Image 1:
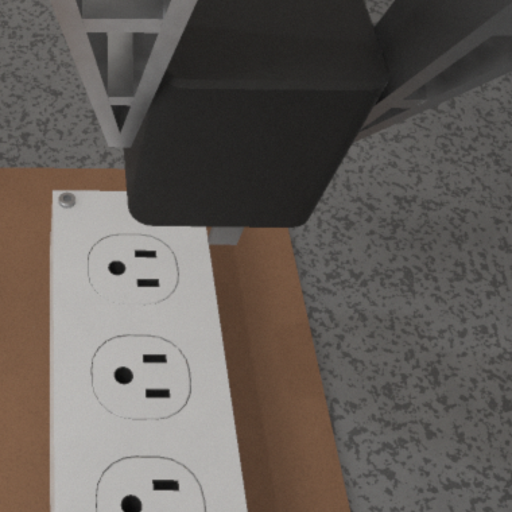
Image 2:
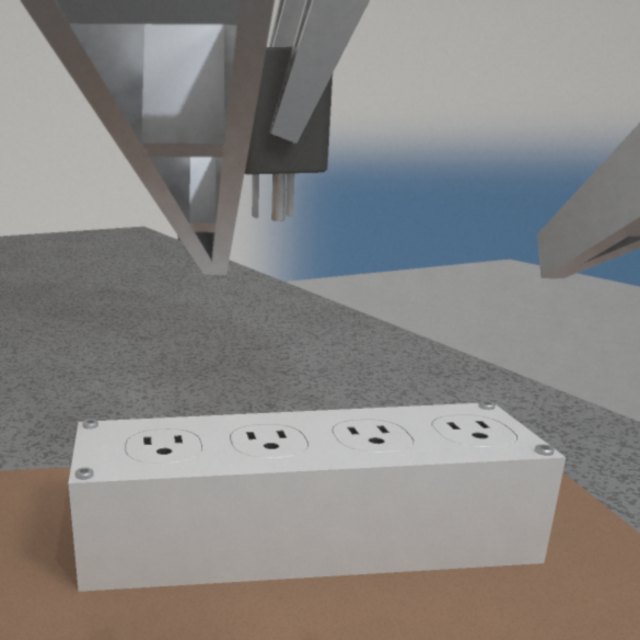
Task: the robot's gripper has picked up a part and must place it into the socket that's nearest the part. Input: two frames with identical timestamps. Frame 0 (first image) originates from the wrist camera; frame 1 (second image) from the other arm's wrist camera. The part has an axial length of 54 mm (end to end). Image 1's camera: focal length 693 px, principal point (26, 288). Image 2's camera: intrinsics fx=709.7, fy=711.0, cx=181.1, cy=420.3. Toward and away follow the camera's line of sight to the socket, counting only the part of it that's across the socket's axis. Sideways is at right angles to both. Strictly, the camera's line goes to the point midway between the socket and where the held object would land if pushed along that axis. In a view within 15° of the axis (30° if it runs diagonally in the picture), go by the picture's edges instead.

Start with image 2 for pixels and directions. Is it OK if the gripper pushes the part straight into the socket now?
Yes. It's lined up and straight, so push it straight in.
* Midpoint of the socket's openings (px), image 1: (141, 375)
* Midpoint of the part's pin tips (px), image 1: (195, 219)
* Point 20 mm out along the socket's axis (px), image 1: (149, 349)
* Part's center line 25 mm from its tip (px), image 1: (221, 143)
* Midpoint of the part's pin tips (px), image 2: (274, 218)
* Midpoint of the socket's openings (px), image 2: (268, 440)
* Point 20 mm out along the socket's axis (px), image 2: (269, 394)
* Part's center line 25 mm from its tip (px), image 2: (276, 144)
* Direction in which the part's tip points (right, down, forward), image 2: [0.02, 0.92, 0.38]
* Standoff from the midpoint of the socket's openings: 0.087 m
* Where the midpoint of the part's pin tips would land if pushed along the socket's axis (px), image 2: (268, 439)
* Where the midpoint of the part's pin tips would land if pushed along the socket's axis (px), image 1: (141, 375)
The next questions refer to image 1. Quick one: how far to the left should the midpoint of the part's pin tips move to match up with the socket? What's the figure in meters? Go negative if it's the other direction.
0.000
